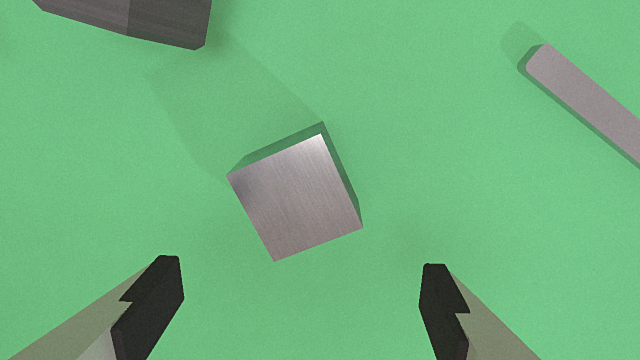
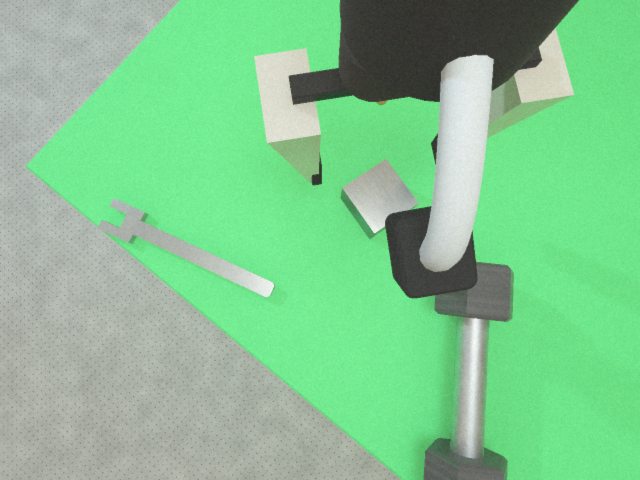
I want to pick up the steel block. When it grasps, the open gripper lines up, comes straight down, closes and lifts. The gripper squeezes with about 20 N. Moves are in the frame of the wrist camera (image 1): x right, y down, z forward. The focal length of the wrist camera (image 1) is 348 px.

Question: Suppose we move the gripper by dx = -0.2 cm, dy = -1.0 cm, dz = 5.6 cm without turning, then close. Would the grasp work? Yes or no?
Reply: No

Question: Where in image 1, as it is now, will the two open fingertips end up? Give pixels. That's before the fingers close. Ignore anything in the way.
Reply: [221, 227] and [384, 232]

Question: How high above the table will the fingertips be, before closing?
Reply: 1.2 cm

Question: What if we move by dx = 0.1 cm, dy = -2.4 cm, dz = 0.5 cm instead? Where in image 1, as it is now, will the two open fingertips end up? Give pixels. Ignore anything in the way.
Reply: [189, 209] and [418, 215]

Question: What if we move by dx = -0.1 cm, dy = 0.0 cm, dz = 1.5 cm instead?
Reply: [195, 267] and [408, 274]
